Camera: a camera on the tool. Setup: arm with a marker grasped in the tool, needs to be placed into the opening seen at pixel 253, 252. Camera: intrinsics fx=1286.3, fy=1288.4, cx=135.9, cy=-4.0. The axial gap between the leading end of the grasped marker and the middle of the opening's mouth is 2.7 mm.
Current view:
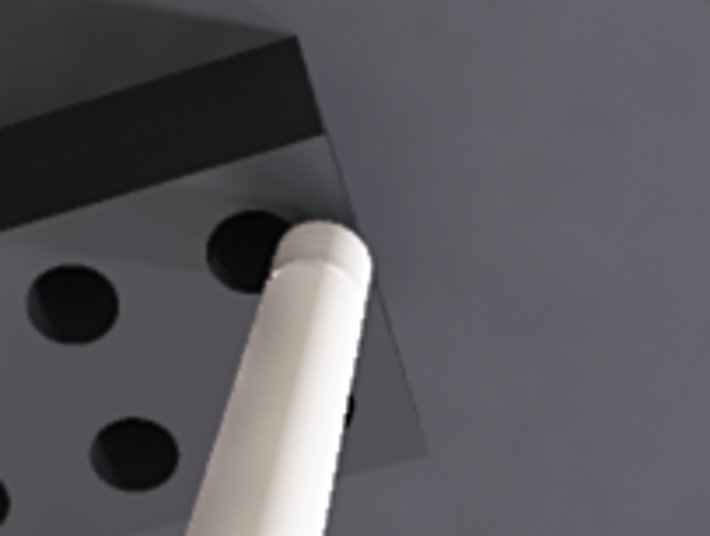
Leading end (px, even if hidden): (323, 259)
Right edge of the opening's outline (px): (301, 244)
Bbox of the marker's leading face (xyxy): [285, 224, 363, 294]
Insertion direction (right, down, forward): [0.02, -0.32, 0.95]
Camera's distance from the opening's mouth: 18.6 cm
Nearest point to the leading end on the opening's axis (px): (254, 262)
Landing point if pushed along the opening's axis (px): (321, 249)

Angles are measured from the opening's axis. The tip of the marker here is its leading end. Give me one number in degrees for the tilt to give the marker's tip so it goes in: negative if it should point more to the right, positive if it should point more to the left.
+14°

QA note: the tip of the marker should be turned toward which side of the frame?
Left
